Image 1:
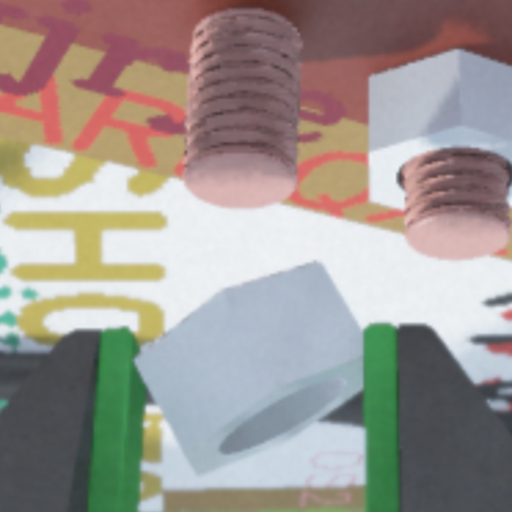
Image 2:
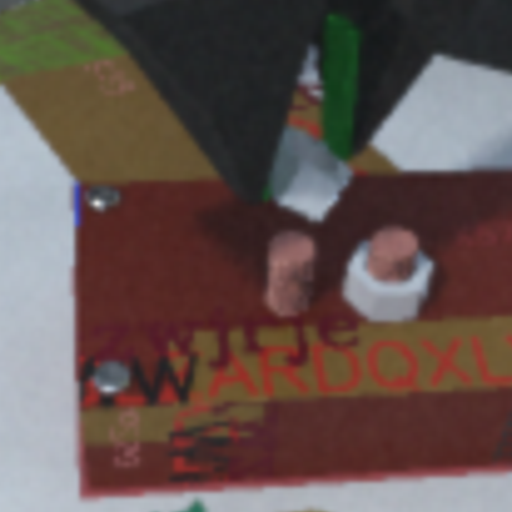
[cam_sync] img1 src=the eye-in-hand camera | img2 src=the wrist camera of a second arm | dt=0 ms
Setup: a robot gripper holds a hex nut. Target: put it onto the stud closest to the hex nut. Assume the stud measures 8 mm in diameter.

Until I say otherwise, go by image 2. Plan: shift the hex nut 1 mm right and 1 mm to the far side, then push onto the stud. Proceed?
Not yet. That move goes the wrong way. Swing the hex nut's back end 26 deg left and 16 deg to the near side, pivoting on its leading end. Move the hex nut 1 mm right and 1 mm to the near side. Then guide it straight on.

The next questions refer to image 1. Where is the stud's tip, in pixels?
[239, 184]

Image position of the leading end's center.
[230, 324]

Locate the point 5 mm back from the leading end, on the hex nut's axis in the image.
[269, 391]

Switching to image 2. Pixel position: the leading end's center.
[291, 190]

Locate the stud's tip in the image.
[292, 246]

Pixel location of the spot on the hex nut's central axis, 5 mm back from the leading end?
[308, 164]

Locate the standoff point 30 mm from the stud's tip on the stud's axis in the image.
[307, 89]

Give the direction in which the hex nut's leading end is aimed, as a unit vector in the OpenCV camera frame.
[-0.49, 0.65, 0.58]

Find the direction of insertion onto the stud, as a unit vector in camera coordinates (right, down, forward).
[-0.04, 0.57, 0.82]

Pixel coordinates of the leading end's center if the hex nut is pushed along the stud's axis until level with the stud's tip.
[287, 242]

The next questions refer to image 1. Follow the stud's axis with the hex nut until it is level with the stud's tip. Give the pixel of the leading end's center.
[236, 174]

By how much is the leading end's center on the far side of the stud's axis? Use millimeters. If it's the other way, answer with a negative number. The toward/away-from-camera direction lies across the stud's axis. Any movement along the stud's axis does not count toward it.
-1
